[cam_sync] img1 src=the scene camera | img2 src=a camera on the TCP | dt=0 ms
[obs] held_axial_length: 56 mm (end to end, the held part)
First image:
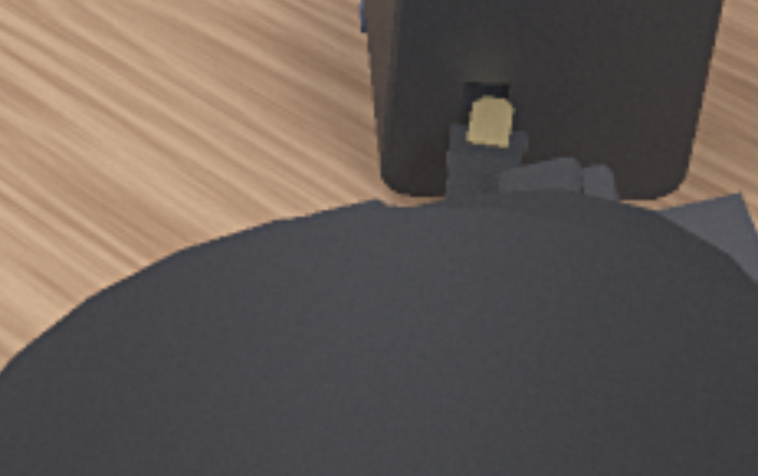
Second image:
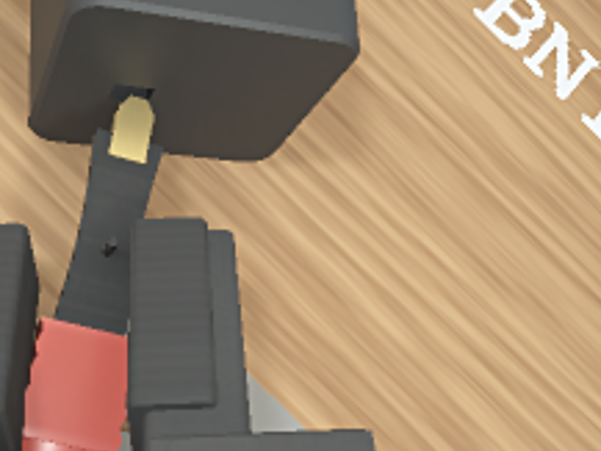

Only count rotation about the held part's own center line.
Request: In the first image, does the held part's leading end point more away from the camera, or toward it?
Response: away
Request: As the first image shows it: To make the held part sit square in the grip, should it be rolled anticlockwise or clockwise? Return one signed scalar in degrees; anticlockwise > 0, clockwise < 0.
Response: 17.0
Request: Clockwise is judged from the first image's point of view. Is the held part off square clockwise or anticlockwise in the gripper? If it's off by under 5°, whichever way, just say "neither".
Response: clockwise
